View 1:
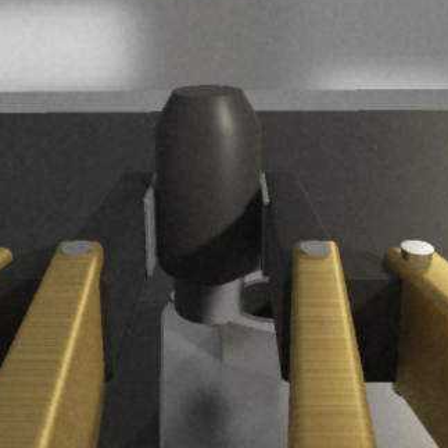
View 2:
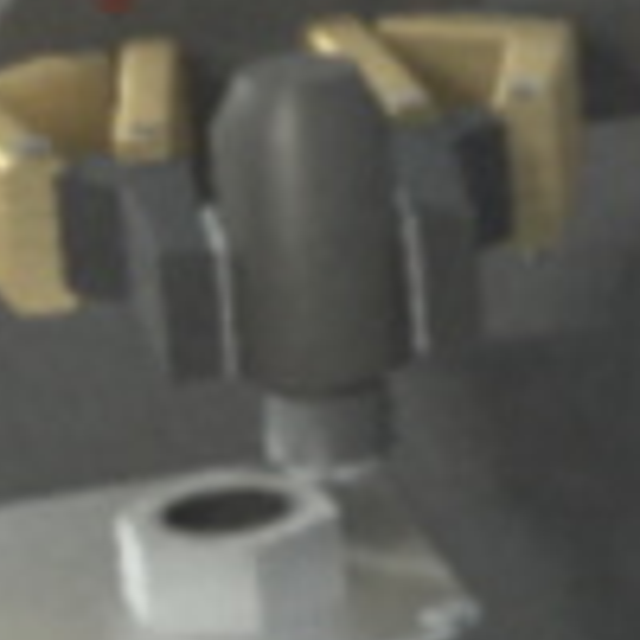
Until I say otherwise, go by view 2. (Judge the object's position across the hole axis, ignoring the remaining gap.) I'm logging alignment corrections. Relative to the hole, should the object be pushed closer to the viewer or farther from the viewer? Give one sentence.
It should be pushed closer to the viewer.
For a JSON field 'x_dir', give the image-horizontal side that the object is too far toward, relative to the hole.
right
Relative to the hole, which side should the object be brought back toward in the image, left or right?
Left
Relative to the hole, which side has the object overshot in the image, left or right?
Right
